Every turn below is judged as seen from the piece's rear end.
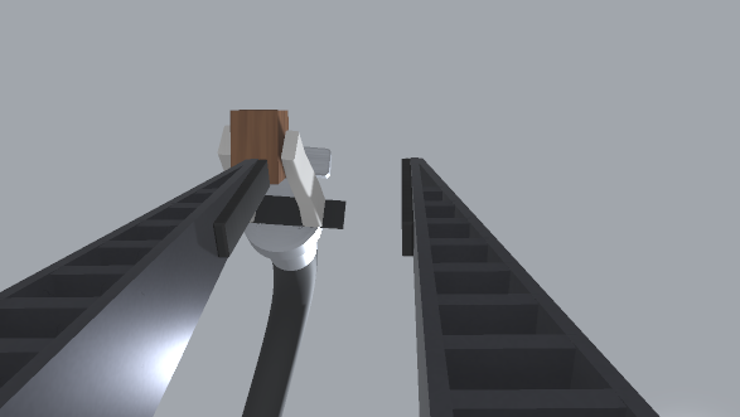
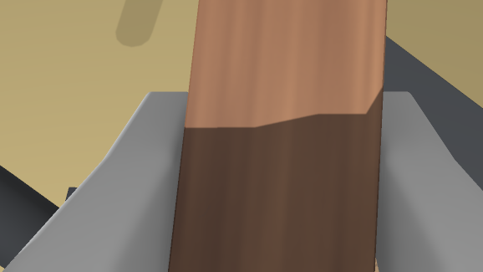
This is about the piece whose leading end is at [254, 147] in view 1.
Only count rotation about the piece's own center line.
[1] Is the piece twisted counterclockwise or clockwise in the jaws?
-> Clockwise
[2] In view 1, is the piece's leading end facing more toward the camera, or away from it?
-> Toward
